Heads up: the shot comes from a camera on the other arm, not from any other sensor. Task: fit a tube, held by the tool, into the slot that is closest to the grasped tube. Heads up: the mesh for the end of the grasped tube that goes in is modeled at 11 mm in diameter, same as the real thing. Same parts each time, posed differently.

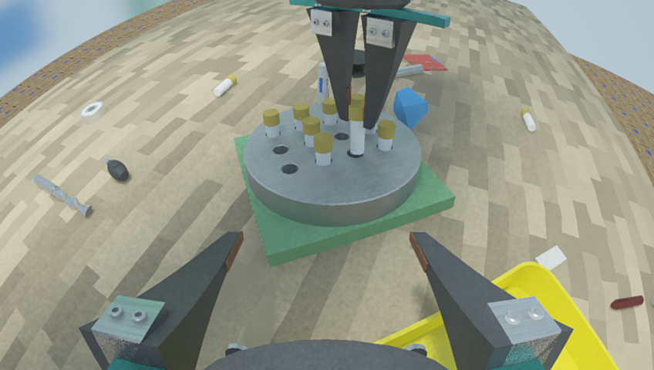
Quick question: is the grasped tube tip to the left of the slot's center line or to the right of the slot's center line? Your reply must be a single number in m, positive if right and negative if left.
0.0014
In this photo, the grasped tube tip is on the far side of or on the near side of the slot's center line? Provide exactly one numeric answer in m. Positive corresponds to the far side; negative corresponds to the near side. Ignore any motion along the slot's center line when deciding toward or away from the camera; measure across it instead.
-0.0010
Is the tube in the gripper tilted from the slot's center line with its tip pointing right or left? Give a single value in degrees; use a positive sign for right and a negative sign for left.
2
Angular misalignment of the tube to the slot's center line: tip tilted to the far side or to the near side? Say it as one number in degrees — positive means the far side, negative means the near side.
-14
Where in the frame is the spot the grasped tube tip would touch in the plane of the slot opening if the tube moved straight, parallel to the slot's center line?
(356, 153)

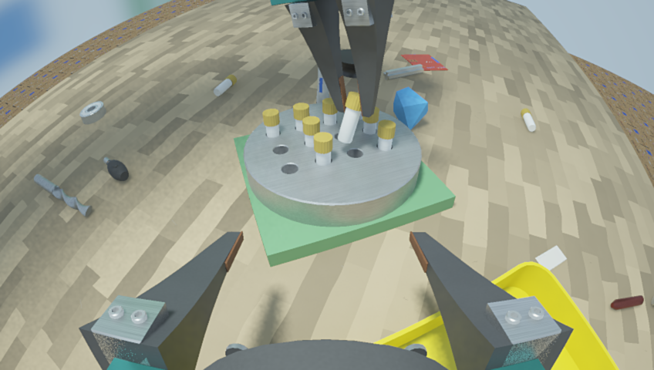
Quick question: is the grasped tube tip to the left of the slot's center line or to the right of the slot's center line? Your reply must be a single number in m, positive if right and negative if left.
-0.0087
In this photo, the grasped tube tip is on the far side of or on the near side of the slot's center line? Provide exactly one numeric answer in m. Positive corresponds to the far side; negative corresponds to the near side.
-0.0010
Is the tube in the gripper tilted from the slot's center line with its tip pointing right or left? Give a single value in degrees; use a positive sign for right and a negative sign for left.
-14
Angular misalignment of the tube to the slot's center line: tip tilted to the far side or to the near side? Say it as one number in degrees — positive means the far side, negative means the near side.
-11
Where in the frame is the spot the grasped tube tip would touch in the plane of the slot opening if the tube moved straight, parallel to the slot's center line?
(344, 153)

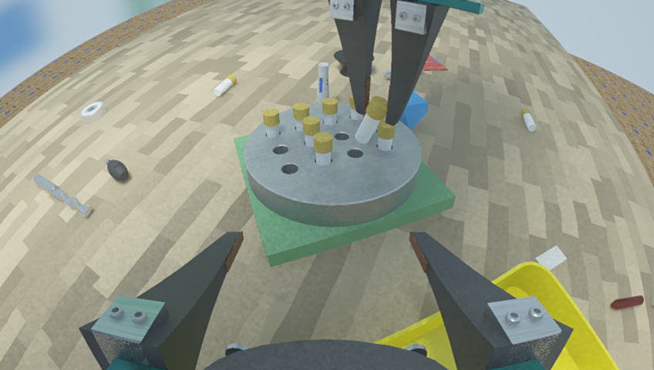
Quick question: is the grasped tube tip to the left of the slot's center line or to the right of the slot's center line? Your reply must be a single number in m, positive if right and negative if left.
0.0043
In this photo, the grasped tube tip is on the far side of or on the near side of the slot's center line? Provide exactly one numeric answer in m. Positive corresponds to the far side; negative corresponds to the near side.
-0.0023
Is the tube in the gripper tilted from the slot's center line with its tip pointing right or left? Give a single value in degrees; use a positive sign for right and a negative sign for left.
-18
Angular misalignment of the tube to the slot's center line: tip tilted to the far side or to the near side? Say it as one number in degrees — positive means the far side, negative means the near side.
13
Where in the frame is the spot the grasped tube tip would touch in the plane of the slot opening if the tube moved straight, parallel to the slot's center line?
(360, 154)
